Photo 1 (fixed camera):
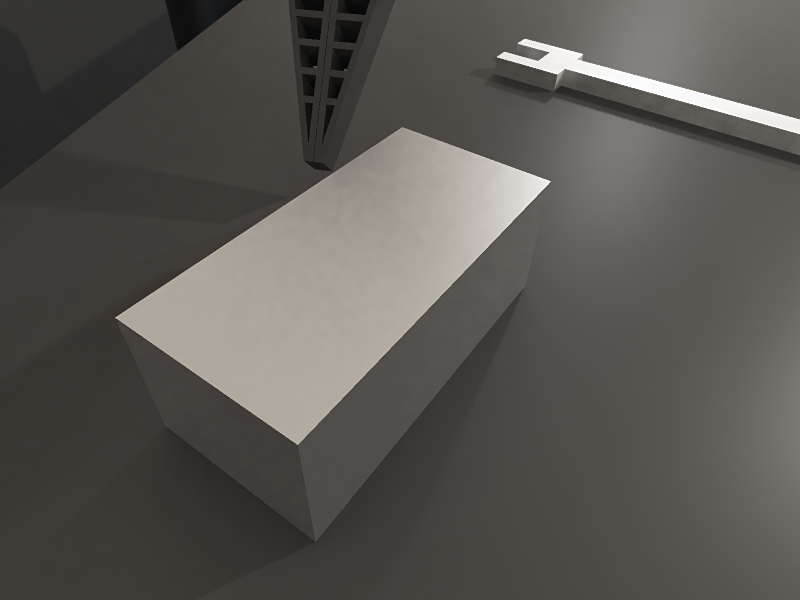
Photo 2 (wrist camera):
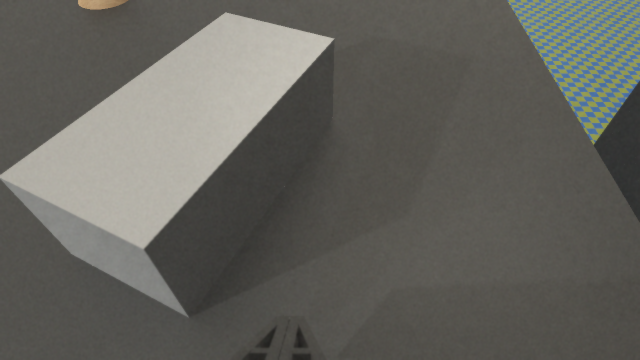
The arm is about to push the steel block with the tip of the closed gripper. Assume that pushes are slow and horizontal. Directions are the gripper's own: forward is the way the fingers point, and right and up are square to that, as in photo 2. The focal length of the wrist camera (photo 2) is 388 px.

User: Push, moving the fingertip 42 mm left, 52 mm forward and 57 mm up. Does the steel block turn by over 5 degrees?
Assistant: Yes
